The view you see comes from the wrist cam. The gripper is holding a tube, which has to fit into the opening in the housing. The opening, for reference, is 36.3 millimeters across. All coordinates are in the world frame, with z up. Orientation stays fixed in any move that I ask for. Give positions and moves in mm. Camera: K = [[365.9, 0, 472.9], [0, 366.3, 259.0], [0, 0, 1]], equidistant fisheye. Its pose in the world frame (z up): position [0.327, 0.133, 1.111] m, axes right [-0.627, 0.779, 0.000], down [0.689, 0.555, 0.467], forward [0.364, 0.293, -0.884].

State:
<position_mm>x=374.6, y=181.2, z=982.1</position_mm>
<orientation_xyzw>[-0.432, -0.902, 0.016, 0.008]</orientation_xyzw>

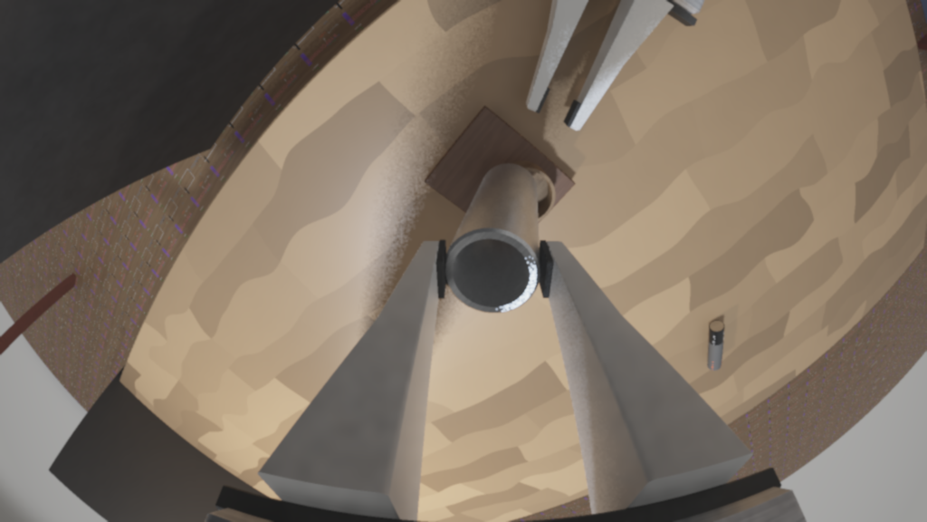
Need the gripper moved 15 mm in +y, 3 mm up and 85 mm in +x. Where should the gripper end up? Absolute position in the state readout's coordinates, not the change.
x=459.6, y=196.2, z=985.1

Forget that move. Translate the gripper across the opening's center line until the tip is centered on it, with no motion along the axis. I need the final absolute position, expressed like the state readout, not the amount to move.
x=372.3, y=195.7, z=982.1
